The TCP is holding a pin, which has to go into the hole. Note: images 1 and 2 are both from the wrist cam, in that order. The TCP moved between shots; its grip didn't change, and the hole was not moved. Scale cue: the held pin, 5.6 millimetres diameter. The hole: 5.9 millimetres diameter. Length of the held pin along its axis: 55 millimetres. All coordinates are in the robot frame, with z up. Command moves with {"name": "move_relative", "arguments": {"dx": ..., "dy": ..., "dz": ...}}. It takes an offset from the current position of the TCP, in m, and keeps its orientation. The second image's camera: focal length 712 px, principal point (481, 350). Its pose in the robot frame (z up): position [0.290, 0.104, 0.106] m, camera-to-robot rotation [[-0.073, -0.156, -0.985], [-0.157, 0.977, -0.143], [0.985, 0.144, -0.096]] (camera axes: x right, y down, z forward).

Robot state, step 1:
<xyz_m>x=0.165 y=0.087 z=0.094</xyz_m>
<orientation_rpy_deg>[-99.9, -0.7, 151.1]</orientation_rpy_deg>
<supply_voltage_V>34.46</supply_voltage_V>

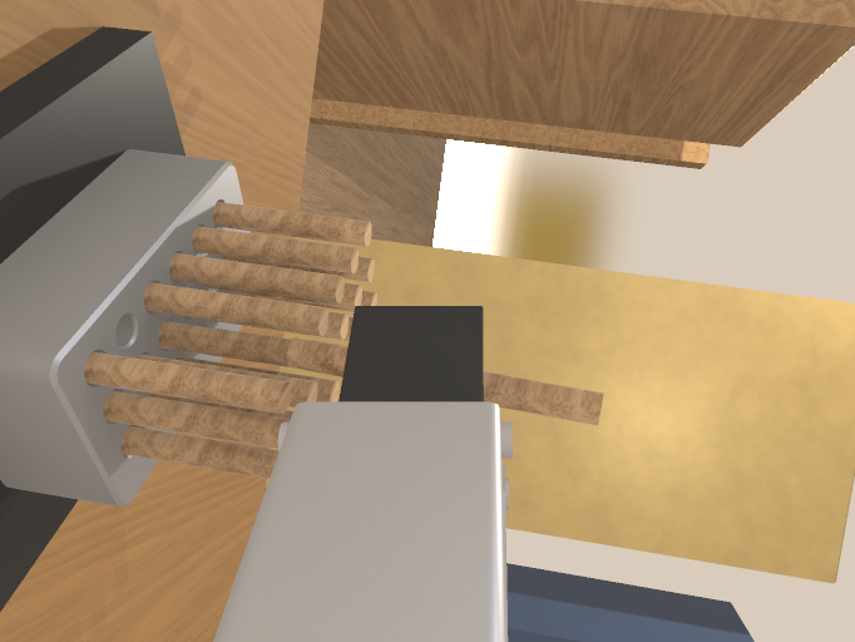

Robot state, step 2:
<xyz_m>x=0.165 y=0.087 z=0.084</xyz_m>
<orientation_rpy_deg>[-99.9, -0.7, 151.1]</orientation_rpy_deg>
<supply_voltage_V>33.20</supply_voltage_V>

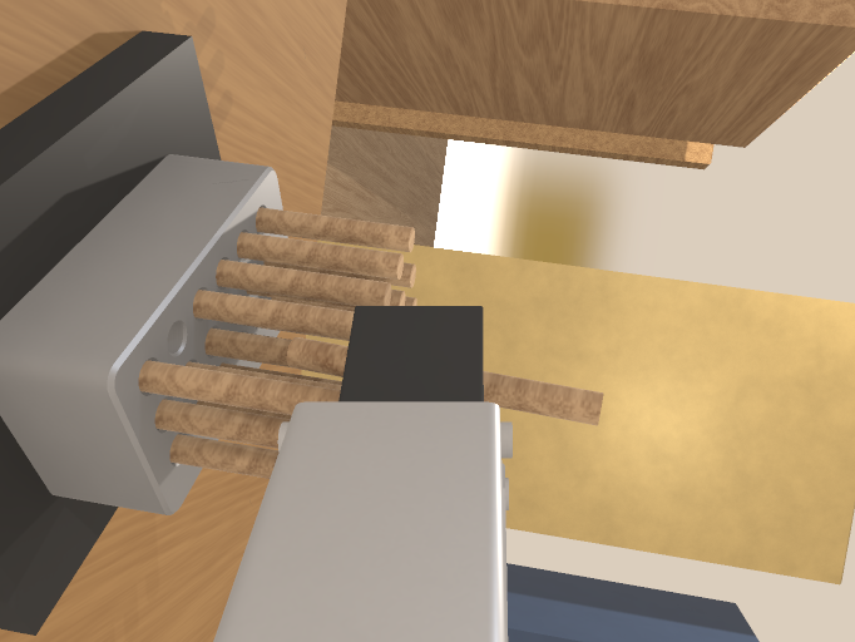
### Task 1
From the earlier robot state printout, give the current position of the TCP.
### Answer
x=0.165 y=0.087 z=0.084

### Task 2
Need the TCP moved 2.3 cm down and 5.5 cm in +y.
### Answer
{"name": "move_relative", "arguments": {"dx": 0.000, "dy": 0.055, "dz": -0.023}}

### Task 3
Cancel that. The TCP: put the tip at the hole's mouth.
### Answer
{"name": "move_relative", "arguments": {"dx": -0.002, "dy": 0.000, "dz": -0.023}}

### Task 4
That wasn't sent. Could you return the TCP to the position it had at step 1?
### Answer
{"name": "move_relative", "arguments": {"dx": 0.000, "dy": 0.000, "dz": 0.010}}
